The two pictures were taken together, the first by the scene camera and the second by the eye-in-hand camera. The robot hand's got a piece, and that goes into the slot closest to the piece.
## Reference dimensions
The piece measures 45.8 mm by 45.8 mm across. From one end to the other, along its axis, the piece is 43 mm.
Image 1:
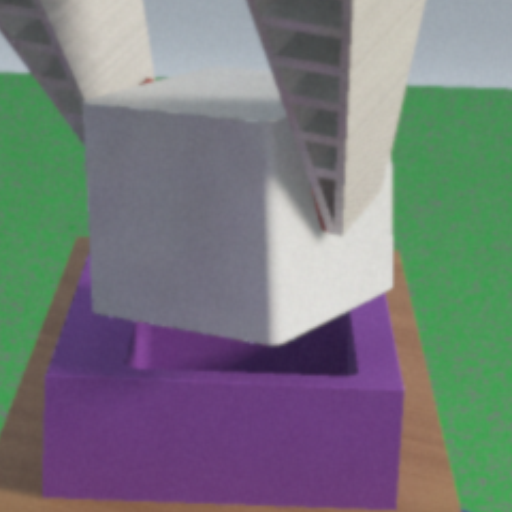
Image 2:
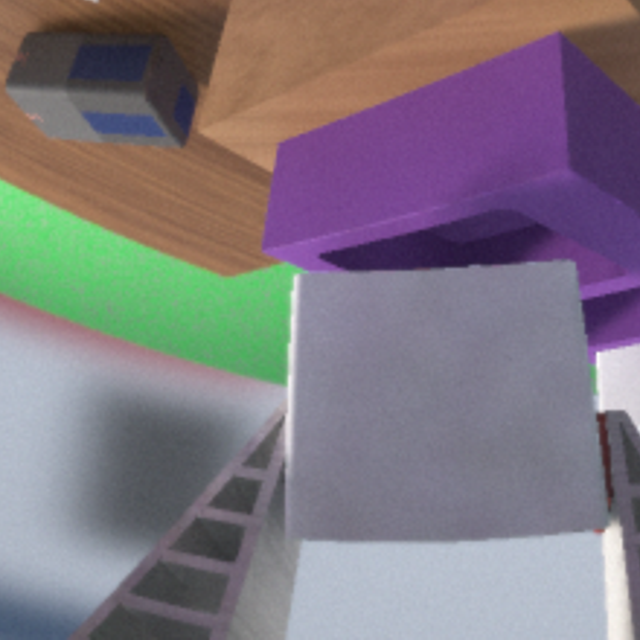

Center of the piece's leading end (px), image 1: (245, 298)
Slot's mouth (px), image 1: (243, 335)
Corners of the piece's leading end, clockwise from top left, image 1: (87, 312), (219, 258), (397, 285), (275, 346)
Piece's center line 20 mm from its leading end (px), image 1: (242, 204)
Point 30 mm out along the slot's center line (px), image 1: (249, 198)
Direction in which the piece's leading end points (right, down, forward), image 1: [0.02, 0.98, 0.20]
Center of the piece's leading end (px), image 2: (444, 311)
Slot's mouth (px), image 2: (477, 269)
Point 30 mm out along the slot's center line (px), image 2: (477, 415)
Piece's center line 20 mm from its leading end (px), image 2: (448, 414)
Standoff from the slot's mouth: 11.3 mm
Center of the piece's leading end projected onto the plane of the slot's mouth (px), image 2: (445, 255)
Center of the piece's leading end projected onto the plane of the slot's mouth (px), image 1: (242, 351)
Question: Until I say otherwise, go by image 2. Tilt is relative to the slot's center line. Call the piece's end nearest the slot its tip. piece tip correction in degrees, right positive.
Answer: 4
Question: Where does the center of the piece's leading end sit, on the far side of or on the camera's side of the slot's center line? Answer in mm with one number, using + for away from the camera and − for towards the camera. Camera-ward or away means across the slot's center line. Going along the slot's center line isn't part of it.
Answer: -8.1
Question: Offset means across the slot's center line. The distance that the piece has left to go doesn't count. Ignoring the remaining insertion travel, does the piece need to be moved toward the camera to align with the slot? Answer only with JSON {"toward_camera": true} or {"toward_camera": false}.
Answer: {"toward_camera": false}
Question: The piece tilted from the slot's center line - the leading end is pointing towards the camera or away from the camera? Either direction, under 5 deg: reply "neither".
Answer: neither
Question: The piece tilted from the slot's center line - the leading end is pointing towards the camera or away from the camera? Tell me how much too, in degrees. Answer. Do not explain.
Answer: 2 deg away
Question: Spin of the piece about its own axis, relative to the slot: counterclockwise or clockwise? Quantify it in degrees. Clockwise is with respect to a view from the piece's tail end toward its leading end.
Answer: 34 deg clockwise
